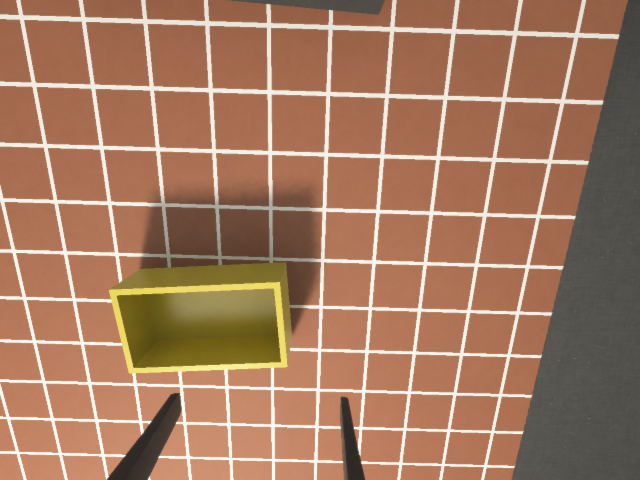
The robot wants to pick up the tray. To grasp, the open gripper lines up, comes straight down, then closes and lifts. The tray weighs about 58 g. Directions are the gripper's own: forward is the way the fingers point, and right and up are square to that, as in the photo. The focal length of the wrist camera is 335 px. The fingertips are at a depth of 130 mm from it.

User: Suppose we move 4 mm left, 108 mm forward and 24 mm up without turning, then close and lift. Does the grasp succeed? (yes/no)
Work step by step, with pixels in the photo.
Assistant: Open fingertips: [236, 255] and [327, 257]
Their height above the table: 14 mm
Way in: clear.
Between the pads: nothing. They close 4 mm to the side of it.
Answer: no
